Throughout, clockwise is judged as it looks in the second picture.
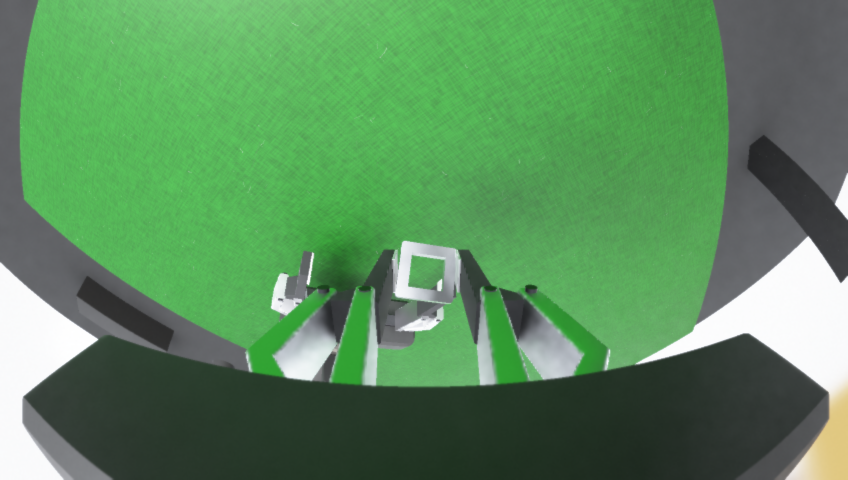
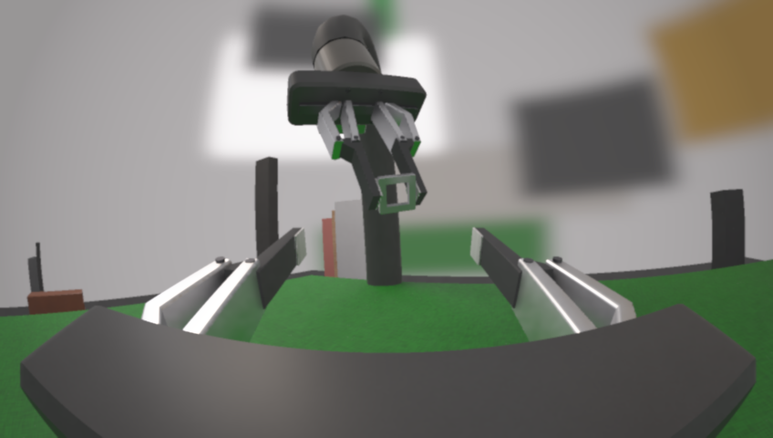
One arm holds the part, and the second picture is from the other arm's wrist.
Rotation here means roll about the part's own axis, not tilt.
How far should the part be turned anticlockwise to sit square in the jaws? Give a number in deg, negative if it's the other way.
-6
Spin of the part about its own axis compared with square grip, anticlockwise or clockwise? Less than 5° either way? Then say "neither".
Anticlockwise
